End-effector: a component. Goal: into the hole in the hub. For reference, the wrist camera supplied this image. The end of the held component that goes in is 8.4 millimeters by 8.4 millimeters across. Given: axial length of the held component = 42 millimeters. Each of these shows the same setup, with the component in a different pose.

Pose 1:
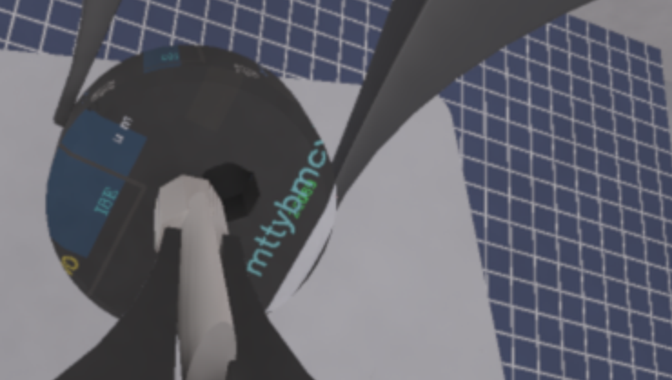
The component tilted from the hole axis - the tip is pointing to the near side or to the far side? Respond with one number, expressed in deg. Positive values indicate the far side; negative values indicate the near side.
0
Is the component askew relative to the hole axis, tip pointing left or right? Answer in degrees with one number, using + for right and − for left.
0
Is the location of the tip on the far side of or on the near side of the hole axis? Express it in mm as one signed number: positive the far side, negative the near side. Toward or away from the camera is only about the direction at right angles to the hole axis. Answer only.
-4.0
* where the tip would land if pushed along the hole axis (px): [183, 176]

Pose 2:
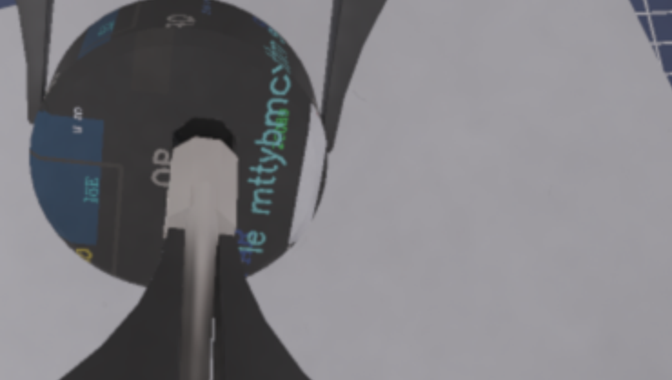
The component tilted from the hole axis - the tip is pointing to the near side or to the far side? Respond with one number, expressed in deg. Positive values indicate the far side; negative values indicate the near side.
-16
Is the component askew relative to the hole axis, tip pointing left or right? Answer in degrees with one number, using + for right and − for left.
1
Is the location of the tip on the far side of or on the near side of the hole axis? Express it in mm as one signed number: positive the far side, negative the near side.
-3.1
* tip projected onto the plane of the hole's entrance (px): [204, 128]

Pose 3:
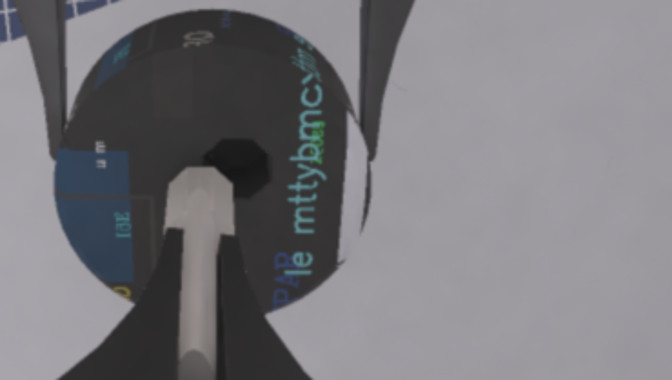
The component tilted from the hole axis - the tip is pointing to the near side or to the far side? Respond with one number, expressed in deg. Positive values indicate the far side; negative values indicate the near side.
3
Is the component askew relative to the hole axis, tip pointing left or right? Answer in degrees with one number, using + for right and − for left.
0
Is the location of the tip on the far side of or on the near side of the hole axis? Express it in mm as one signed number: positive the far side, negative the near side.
2.9
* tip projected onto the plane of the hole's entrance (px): [200, 189]

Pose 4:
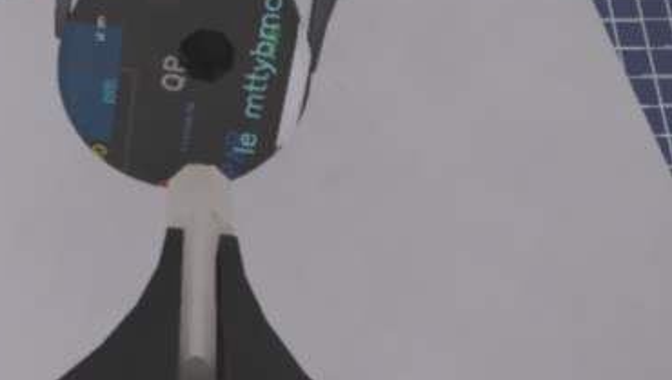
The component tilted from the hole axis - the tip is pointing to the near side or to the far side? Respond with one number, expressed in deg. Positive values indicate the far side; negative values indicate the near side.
0
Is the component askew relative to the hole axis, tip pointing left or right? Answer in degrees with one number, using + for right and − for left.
0
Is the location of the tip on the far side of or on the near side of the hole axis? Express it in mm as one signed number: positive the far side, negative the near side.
5.7
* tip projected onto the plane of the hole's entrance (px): [202, 88]

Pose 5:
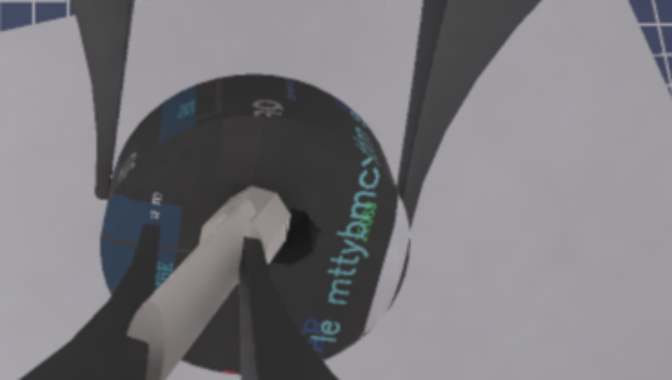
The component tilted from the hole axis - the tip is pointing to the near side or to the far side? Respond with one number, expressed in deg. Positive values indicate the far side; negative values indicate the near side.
14
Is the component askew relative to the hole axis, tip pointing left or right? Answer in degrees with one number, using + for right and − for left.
16
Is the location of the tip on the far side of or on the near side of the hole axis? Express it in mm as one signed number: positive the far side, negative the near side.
-4.6
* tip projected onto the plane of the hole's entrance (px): [258, 211]
